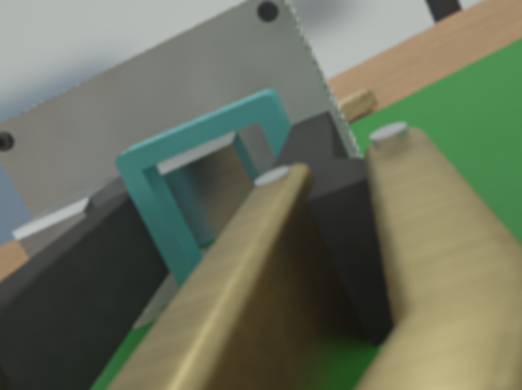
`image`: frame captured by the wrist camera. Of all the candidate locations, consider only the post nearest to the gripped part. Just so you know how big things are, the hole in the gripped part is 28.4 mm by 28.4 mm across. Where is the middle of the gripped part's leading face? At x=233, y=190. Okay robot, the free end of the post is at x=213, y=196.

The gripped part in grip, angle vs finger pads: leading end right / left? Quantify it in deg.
Left, 2°
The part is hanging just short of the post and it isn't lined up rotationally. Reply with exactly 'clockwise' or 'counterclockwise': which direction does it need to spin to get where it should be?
counterclockwise
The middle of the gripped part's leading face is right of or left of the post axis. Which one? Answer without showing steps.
Right
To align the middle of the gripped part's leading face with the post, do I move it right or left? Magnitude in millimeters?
Left, 5.2 mm
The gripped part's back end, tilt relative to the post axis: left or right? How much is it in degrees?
Right, 2°
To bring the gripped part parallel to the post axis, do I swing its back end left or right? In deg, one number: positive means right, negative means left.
-2
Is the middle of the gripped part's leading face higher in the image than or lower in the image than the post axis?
Higher
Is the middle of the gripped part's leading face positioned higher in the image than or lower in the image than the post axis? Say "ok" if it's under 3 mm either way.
ok
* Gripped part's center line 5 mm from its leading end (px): x=229, y=198
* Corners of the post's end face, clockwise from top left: x=158, y=175, x=231, y=143, x=268, y=216, x=196, y=246
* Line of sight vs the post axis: 26°
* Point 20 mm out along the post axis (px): x=187, y=232
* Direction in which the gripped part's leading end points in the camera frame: [0.04, -0.20, 0.98]
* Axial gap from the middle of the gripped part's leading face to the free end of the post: 1.0 mm
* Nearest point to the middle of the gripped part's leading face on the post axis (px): x=212, y=197
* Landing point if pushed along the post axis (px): x=234, y=189
